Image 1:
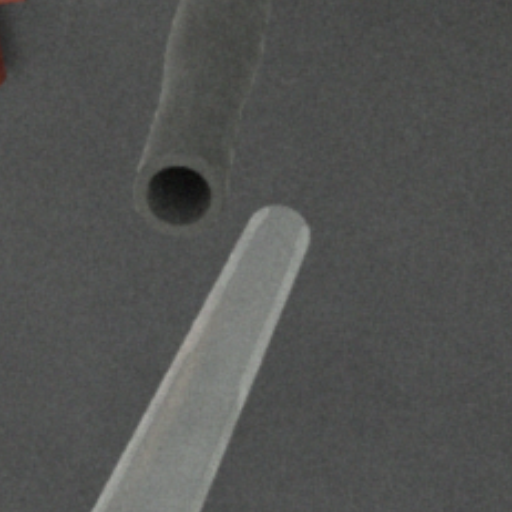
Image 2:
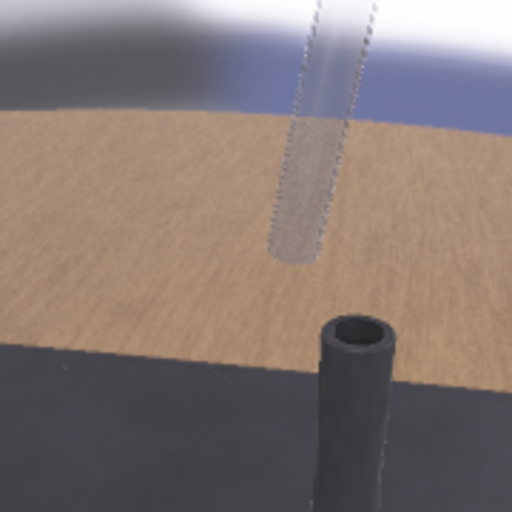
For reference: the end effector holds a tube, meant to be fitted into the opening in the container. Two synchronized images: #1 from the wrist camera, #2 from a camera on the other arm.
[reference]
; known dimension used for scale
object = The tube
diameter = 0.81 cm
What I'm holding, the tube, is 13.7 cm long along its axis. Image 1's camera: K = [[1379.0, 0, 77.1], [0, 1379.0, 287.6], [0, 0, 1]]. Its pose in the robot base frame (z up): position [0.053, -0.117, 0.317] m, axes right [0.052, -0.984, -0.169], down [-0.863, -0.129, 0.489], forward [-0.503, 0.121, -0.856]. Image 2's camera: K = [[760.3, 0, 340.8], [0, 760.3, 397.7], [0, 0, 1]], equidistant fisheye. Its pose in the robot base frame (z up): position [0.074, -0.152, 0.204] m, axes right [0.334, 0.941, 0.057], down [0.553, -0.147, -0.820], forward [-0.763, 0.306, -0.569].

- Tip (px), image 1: (277, 235)
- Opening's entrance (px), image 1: (178, 196)
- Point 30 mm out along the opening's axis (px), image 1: (153, 299)
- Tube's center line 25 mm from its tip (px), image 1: (243, 309)
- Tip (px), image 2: (292, 251)
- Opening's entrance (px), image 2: (358, 331)
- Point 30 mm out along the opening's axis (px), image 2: (371, 169)
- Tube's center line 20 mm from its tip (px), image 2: (318, 130)
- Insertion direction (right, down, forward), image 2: [-0.06, 0.82, 0.57]
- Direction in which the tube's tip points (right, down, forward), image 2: [-0.21, 0.76, 0.61]
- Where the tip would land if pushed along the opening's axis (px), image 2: (289, 358)
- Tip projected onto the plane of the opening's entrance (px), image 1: (284, 172)
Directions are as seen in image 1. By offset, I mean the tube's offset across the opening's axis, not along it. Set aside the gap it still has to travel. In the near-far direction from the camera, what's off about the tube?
It's too near the camera.
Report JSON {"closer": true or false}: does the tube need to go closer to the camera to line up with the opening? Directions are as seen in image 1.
{"closer": false}
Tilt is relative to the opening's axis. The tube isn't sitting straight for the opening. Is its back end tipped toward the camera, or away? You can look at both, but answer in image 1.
Toward
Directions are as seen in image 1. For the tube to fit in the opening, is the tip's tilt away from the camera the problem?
Yes
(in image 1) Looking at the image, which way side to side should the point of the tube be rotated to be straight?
Left
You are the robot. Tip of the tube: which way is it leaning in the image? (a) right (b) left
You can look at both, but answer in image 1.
a
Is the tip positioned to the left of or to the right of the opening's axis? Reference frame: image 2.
Left
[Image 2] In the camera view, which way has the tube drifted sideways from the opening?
To the left
